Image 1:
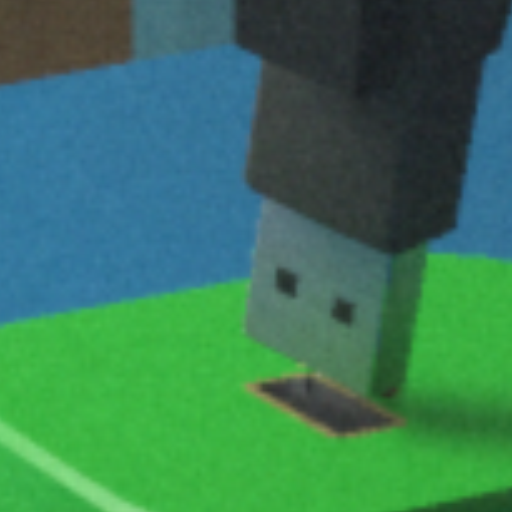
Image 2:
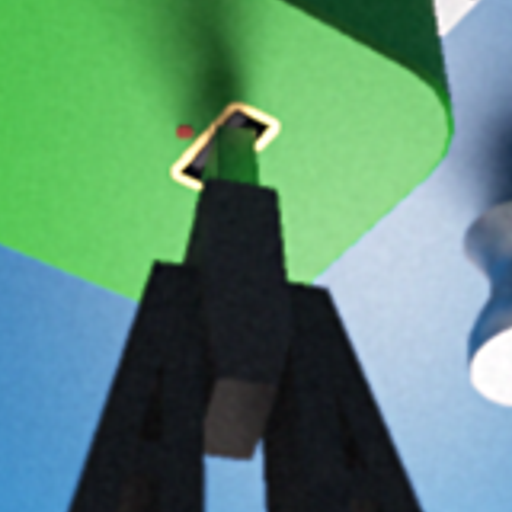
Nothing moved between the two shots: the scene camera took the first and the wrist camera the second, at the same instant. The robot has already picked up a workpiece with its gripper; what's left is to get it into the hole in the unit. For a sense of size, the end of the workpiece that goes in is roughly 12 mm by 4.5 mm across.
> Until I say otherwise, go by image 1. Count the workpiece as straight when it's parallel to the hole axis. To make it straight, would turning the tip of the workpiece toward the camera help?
Yes
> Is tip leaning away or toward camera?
away
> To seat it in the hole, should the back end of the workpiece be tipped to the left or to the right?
left
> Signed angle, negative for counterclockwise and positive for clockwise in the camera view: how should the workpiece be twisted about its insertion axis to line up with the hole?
21°
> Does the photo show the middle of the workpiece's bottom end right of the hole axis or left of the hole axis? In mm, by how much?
0.0 mm
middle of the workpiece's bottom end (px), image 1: (322, 359)
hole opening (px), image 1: (323, 404)
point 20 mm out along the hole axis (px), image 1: (318, 138)
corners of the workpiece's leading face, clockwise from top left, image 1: (239, 334), (279, 319), (407, 385), (368, 401)
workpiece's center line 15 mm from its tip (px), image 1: (353, 171)
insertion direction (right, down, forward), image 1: [0.03, 0.99, 0.14]
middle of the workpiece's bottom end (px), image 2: (223, 171)
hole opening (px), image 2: (224, 149)
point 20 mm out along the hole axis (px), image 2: (219, 287)
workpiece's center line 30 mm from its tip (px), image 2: (232, 352)
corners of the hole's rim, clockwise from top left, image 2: (236, 107), (273, 125), (212, 190), (177, 173)
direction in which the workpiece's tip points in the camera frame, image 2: [-0.03, -0.56, 0.83]
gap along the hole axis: 3.4 mm
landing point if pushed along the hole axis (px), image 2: (224, 149)
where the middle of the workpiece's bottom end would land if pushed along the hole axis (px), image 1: (323, 405)
